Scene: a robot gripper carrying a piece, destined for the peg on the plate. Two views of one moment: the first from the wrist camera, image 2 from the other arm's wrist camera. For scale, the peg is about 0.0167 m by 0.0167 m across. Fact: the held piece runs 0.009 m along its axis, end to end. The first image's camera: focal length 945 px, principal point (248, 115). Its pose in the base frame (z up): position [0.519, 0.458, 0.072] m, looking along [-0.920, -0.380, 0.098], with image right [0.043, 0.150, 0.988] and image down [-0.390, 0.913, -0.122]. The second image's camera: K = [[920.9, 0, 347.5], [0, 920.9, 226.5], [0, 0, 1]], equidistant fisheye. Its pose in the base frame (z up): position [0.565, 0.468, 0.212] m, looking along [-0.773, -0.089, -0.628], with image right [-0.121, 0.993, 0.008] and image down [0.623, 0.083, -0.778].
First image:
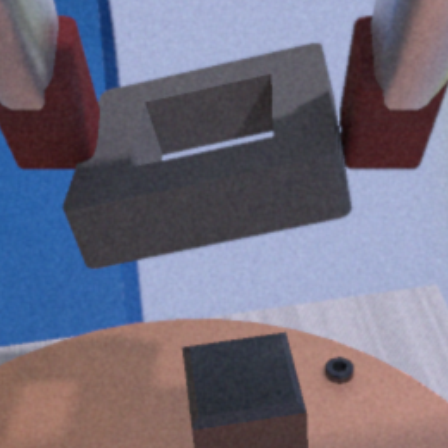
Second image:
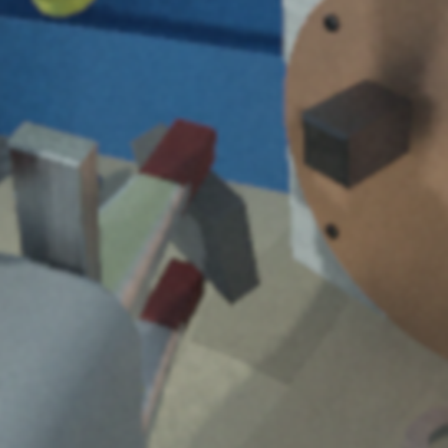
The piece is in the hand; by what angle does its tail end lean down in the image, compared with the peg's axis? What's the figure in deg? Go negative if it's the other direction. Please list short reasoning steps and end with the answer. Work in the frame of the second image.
Leading end at (211, 205)
10 mm back along its center line: (177, 227)
If it were straight, that would be at (178, 224)
The difference has a component of 2.7 px down in the image
At about 4.28 px/mm, that's 2.7 / 4.28 = 0.6 mm
Its tail end leans asin(0.6 / 10) = 3° that way, so its leading end points up in the image
=> +3
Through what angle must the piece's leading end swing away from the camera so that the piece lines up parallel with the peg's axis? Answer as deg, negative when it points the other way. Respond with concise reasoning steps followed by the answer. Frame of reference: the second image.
If it were straight, the piece would be seen about 62° from end-on
It's seen about 73° from end-on
Its tail end leans 73 - 62 = 11° away from the camera, so its leading end points towards the camera
=> +11
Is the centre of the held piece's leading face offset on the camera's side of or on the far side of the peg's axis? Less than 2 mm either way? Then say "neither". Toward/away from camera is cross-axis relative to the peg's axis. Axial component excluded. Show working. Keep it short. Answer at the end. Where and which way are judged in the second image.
The second image: leading end at (211, 205), peg at (322, 152)
The first image: leading end at (221, 174), peg at (241, 372)
Let g be the gap along the axis, d the offset away from the second image's camera, and s the offset downward in the second image
s ≈ -2.4 mm
In the second image it looks 28.9 mm out along the axis: 0.81 g + 0.58 d = 28.9
In the first image it looks -0.4 mm across the axis (right is positive): -0.74 d - 0.67 s = -0.4
Solving: g = 33.7 mm, d = 2.7 mm
=> Far side
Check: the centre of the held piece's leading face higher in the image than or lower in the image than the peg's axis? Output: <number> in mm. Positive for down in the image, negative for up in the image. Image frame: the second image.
-2.4
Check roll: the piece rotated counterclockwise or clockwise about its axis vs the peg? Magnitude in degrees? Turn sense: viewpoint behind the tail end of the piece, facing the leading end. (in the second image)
Clockwise, 8°
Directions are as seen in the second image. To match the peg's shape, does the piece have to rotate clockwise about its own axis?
No
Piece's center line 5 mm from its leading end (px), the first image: (211, 143)
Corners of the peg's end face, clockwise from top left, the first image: (189, 345), (279, 332), (297, 401), (198, 416)
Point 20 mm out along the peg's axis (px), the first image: (232, 269)
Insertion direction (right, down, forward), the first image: [0.06, 0.86, 0.51]
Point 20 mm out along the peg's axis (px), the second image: (264, 186)
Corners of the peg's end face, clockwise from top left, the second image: (301, 118), (342, 140), (342, 186), (303, 164)
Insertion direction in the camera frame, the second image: [0.69, -0.45, 0.57]
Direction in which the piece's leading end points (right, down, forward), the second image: [0.75, -0.54, 0.39]
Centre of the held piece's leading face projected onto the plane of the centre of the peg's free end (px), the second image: (312, 147)
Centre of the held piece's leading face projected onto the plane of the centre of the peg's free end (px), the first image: (236, 355)
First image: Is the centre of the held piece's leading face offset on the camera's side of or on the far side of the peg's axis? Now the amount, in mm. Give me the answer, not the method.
Far side, 3.6 mm
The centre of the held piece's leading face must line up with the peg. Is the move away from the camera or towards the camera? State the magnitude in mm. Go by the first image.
Towards, 3.6 mm
